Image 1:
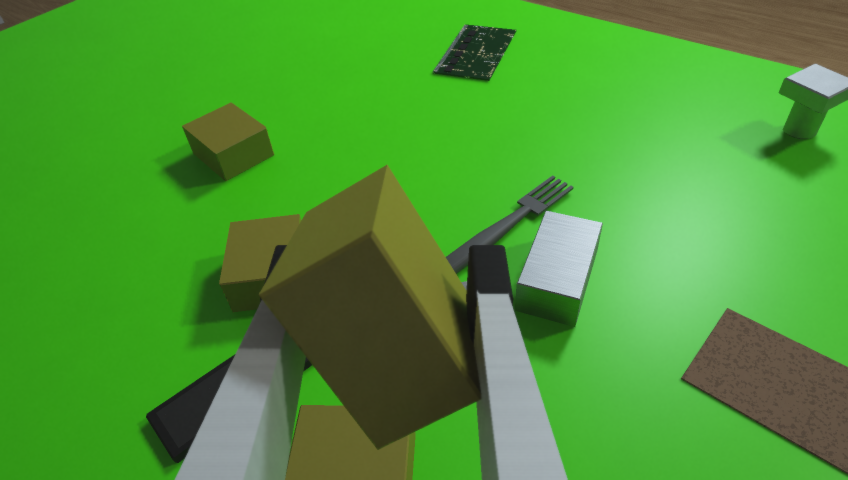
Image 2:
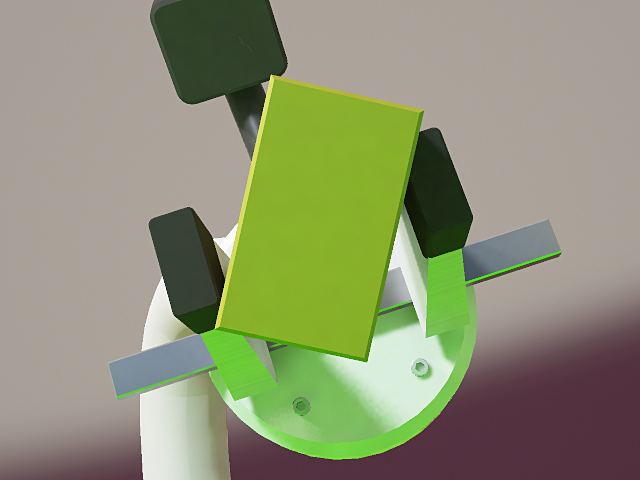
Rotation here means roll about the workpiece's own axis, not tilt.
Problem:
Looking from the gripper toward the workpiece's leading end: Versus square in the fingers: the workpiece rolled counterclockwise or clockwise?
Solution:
Counterclockwise

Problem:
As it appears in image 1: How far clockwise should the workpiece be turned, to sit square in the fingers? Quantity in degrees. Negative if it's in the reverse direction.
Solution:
30.6

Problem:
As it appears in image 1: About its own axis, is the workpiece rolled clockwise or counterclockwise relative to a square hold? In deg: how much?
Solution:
Counterclockwise, 30.6°
